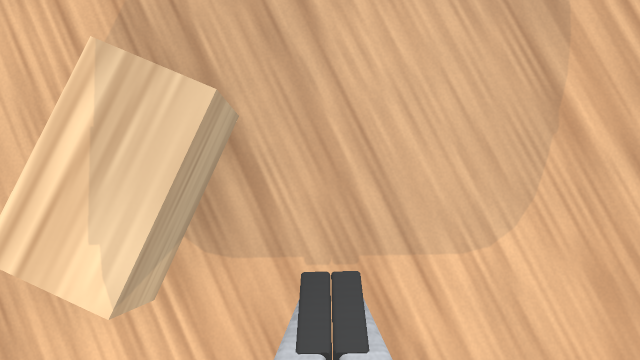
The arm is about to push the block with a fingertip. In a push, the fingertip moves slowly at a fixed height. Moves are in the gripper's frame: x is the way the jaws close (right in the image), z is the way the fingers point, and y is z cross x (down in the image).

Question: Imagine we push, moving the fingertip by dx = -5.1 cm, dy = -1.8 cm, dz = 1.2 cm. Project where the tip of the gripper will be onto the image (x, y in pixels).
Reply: (116, 195)

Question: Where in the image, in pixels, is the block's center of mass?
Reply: (124, 178)

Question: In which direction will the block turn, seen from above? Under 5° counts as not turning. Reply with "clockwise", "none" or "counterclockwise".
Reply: clockwise
